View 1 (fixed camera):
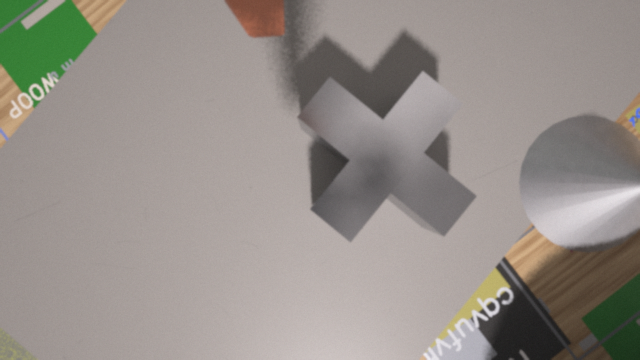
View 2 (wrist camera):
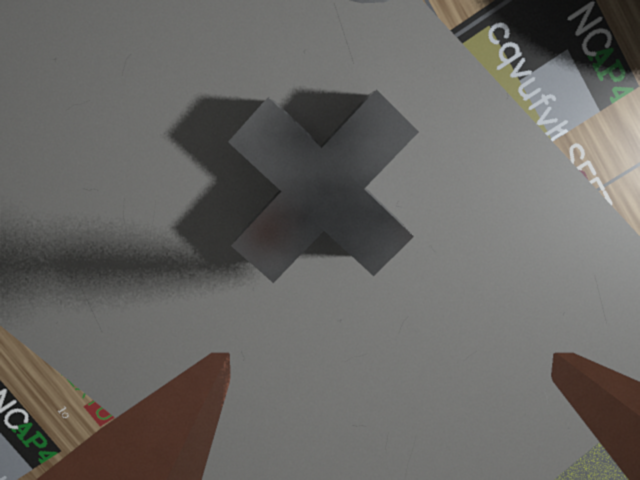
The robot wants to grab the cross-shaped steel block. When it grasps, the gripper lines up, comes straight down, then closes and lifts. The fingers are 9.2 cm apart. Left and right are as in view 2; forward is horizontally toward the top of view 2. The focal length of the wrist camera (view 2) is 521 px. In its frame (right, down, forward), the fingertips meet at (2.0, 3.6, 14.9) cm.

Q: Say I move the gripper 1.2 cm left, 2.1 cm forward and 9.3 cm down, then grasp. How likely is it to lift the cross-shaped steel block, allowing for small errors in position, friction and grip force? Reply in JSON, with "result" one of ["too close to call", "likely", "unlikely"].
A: {"result": "too close to call"}

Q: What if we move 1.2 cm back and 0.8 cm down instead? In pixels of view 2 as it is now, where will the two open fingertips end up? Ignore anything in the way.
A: (236, 388) and (536, 388)

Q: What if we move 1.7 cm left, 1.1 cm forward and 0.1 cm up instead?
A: (168, 329) and (498, 329)

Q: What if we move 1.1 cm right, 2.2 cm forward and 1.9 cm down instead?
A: (273, 272) and (567, 272)

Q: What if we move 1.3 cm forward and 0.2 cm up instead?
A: (227, 324) and (558, 324)

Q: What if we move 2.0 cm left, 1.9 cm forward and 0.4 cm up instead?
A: (152, 306) and (493, 306)

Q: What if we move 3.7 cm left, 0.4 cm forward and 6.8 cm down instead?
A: (168, 282) and (391, 282)
